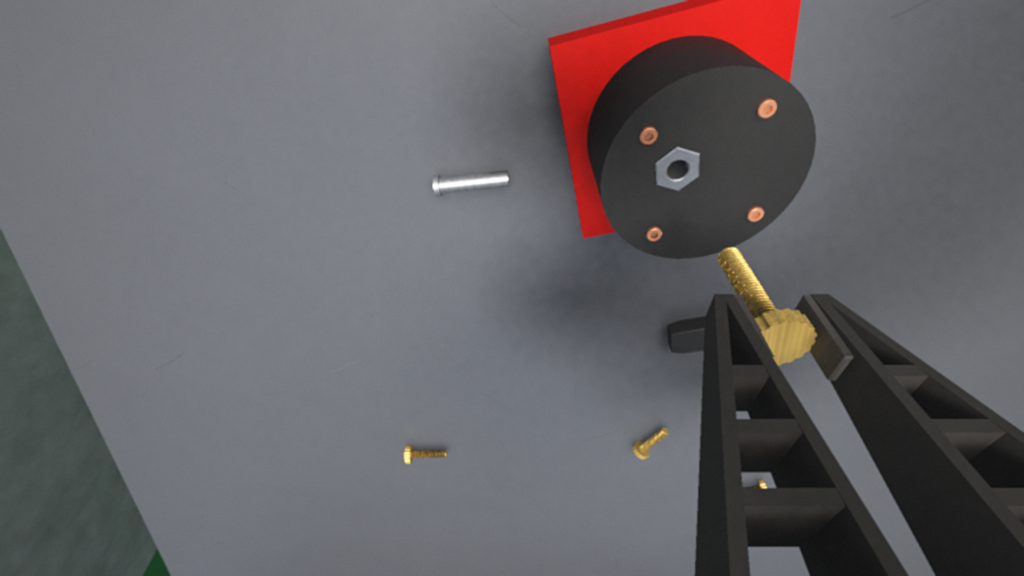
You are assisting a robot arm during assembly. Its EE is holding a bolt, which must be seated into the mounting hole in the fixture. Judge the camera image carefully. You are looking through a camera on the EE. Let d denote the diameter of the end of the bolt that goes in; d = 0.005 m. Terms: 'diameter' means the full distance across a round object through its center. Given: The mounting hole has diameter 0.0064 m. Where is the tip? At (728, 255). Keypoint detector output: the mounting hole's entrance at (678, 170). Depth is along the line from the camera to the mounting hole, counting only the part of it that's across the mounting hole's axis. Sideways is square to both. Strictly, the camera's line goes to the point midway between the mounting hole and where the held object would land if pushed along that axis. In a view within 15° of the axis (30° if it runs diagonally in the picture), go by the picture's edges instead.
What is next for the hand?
It's lined up and straight, so slide it straight in.

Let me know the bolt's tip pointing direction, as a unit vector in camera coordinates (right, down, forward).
[0.00, -0.65, 0.76]

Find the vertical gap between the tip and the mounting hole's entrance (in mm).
42.1

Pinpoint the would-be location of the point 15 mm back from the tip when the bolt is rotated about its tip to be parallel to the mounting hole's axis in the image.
(754, 299)

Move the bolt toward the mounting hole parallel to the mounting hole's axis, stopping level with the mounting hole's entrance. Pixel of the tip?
(677, 171)
